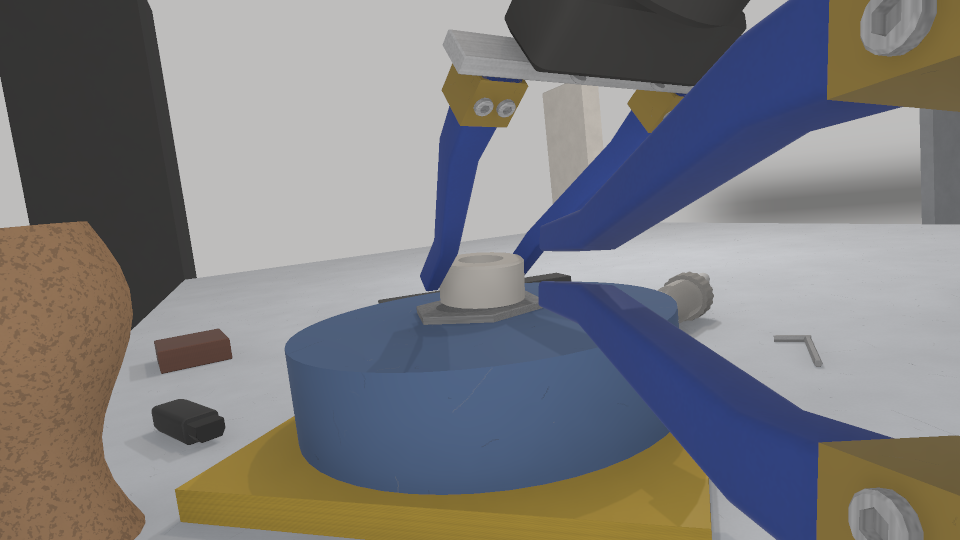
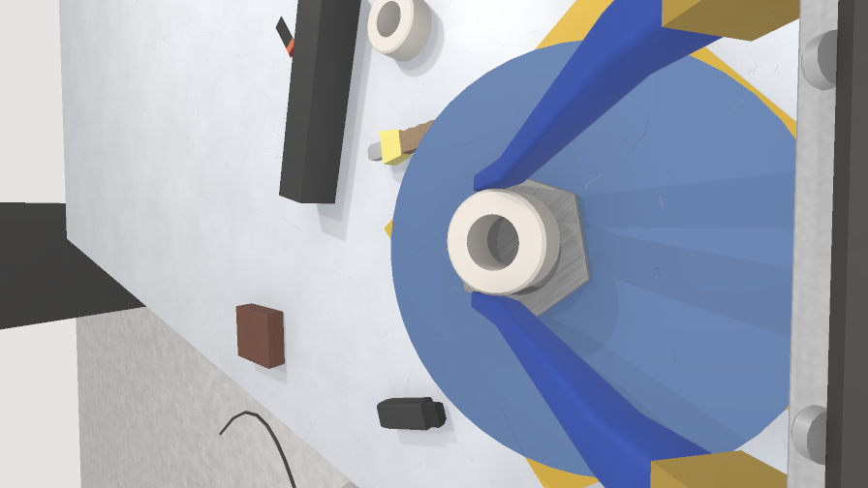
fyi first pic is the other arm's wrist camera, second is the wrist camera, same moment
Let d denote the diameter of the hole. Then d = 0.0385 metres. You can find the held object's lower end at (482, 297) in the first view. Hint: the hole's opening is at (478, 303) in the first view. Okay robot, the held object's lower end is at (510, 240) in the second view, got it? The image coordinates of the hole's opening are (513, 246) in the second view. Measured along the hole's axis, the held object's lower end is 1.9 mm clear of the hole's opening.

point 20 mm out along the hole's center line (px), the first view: (473, 259)
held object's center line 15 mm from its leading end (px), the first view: (481, 265)
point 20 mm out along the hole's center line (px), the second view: (488, 250)
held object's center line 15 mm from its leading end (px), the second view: (495, 242)
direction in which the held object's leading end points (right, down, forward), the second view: [0.54, -0.05, 0.84]
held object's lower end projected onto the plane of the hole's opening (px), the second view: (513, 240)
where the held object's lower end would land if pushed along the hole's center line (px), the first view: (483, 302)
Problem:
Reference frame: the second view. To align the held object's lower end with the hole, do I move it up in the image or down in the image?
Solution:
down
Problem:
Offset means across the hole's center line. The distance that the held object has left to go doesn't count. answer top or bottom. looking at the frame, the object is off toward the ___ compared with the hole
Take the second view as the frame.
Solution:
top
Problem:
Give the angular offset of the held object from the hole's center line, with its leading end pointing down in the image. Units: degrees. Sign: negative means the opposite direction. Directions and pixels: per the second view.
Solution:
0
